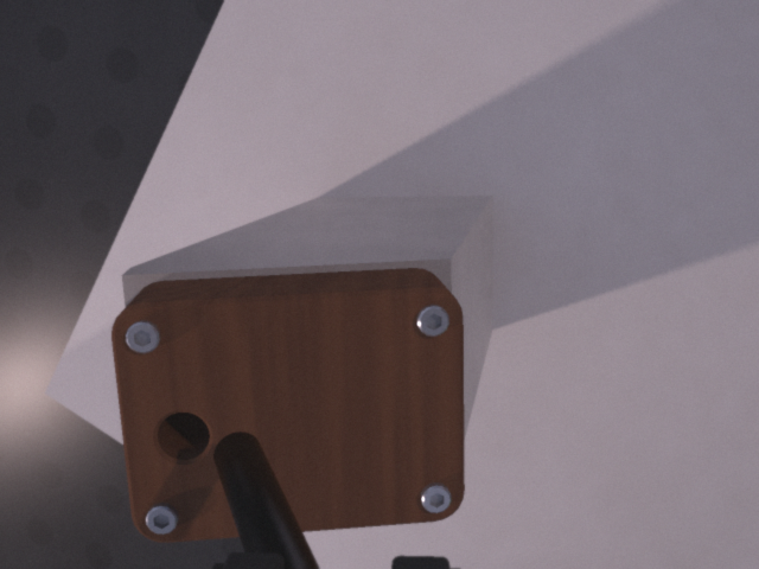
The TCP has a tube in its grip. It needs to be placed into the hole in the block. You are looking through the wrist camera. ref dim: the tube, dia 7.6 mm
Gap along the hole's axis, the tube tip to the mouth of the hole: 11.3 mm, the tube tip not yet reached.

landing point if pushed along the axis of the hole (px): (242, 426)
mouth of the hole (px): (183, 437)

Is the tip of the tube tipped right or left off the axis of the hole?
left

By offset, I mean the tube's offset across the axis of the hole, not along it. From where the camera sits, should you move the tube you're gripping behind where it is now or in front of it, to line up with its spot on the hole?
Behind
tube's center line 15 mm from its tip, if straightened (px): (229, 499)
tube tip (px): (237, 454)
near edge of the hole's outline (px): (189, 414)
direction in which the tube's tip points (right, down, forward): [-0.33, -0.25, 0.91]
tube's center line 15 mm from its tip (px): (256, 500)
